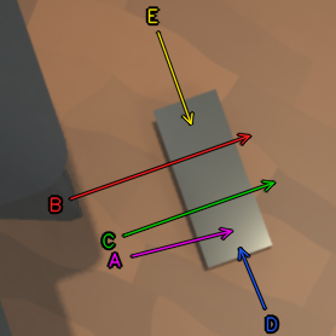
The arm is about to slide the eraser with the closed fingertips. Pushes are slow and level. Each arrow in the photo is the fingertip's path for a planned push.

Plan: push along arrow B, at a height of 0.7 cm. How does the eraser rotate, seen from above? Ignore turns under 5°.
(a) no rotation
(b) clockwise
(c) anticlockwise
b
